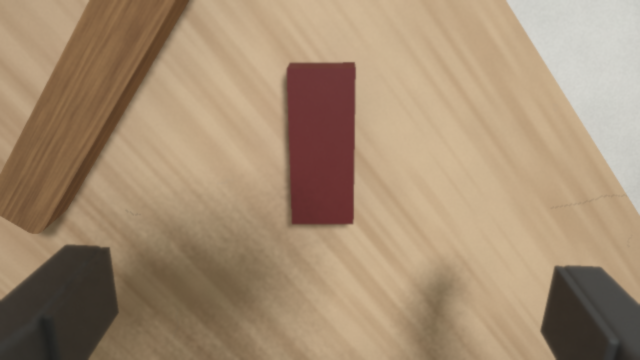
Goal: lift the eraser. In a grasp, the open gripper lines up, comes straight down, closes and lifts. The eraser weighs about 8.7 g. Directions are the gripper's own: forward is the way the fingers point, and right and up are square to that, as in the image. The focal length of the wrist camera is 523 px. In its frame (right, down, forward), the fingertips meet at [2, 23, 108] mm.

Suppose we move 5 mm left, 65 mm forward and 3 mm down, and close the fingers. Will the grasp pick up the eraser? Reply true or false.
true

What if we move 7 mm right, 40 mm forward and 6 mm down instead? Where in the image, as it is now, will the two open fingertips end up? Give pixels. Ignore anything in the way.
[199, 223] and [515, 236]

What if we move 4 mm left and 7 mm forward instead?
[111, 262] and [517, 279]

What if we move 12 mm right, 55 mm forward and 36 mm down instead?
[231, 285] and [503, 297]
